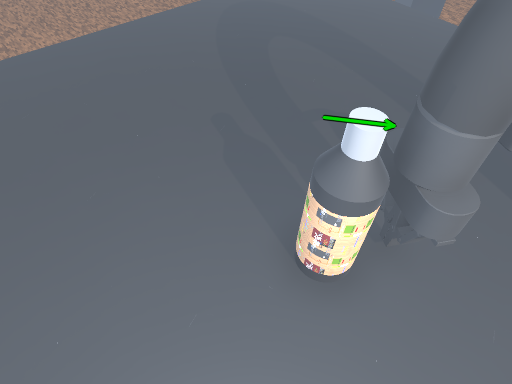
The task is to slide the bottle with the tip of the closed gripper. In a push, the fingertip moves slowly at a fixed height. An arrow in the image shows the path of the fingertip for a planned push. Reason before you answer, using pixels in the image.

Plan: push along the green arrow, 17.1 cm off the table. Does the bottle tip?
Center of mass: (337, 213)
Path: (324, 117) to (393, 125)
The push is 17.1 cm up, and the edge of the base is 3.0 cm past the center of mass.
Tipping takes table friction over about 0.2, and most tables have more.
Answer: Yes
